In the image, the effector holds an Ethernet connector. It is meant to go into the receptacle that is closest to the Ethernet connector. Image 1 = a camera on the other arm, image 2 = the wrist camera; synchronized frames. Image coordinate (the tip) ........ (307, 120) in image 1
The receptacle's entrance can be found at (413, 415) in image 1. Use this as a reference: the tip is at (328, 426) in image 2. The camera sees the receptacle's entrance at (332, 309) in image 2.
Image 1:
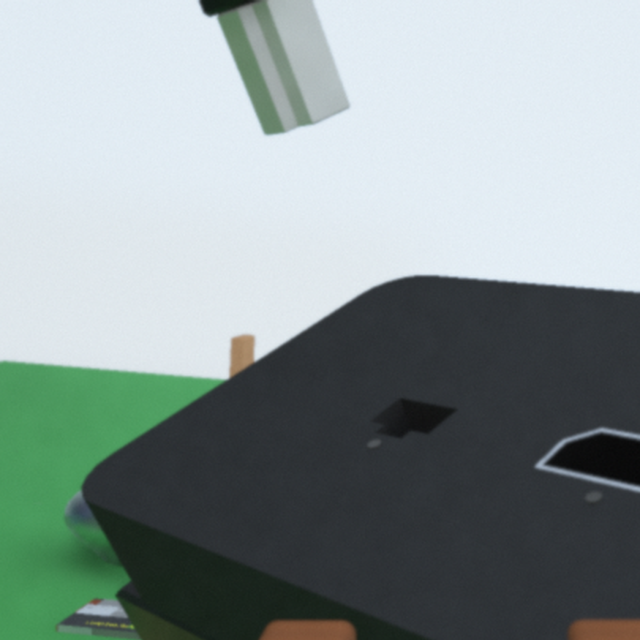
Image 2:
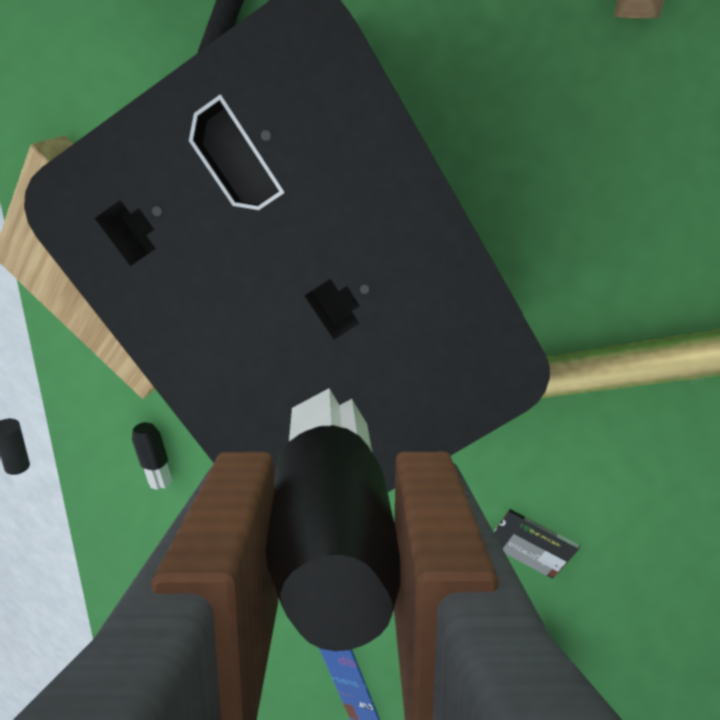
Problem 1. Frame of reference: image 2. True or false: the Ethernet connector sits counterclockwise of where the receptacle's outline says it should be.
False.
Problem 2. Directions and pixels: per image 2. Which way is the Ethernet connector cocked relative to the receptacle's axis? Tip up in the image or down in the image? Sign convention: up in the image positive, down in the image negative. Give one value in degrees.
3.3
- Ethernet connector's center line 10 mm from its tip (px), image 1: (277, 41)
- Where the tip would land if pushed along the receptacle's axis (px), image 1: (394, 387)
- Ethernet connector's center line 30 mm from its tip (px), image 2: (334, 544)
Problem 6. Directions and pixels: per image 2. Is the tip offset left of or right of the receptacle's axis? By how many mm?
Right, 0.2 mm
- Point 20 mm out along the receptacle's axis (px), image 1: (373, 290)
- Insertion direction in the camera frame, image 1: [0.22, 0.81, 0.54]
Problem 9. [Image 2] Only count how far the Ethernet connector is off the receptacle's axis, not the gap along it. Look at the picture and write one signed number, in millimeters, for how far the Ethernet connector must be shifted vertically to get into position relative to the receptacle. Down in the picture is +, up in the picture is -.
-10.8 mm
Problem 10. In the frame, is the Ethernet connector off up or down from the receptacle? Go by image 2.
down
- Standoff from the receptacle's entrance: 41.3 mm
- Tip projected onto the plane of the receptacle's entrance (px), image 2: (333, 357)
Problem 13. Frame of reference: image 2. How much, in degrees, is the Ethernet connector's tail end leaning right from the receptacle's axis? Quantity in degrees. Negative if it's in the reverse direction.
2.5
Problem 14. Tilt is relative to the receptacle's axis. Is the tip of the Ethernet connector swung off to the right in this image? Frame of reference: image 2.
No.
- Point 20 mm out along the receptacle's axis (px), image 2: (330, 330)
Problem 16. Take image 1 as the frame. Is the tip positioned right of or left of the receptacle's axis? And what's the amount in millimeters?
Left, 1.4 mm
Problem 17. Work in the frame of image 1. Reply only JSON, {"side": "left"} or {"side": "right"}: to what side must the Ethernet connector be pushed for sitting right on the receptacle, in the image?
{"side": "right"}
